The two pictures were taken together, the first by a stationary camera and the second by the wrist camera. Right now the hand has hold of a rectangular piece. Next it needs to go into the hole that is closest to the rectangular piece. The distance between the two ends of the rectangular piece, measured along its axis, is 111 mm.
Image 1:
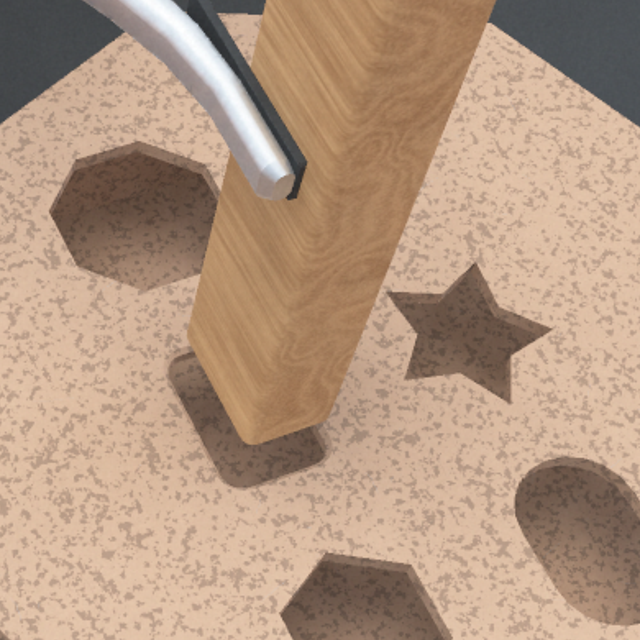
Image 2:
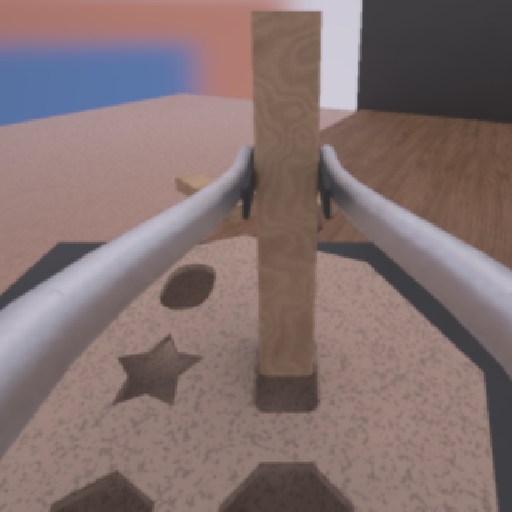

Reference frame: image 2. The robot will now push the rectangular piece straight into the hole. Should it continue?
Yes. It's lined up and straight, so slide it straight in.

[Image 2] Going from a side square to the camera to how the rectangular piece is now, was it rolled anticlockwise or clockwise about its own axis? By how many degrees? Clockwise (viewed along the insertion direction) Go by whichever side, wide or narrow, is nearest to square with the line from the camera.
0.0°

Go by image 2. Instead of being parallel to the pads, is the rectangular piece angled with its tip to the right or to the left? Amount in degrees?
0.0°
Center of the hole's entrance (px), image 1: [246, 406]
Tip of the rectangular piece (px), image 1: [257, 373]
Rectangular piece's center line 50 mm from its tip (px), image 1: [311, 202]
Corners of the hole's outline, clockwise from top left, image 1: [161, 359], [262, 326], [334, 455], [230, 491]
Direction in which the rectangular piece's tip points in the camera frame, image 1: [-0.05, 0.48, 0.87]
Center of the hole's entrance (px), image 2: [286, 369]
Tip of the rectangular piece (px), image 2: [286, 342]
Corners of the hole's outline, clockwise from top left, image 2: [259, 336], [313, 336], [319, 410], [253, 410]
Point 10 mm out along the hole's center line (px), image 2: [286, 346]
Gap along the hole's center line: 11.8 mm
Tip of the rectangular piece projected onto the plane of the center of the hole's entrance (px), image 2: [286, 369]
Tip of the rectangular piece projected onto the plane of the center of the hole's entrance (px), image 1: [246, 406]
